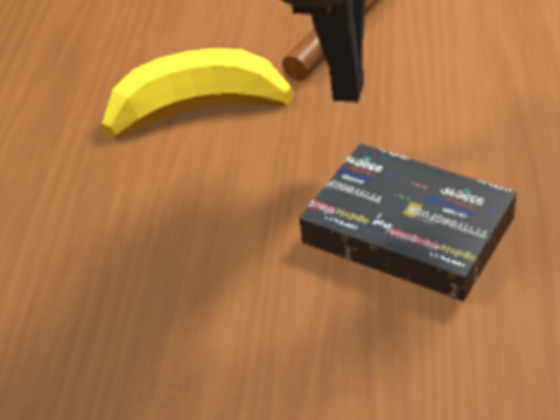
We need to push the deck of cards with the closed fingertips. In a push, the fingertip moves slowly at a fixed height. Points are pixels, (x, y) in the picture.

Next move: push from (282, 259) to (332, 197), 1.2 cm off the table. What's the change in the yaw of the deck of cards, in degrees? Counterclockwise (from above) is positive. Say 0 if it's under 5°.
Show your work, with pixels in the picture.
In the picture, it goes mostly up.
The center of mass is at (408, 217).
The push's line passes left of the center of mass.
Pushing up, left of the center of mass, turns it clockwise.
Answer: -29
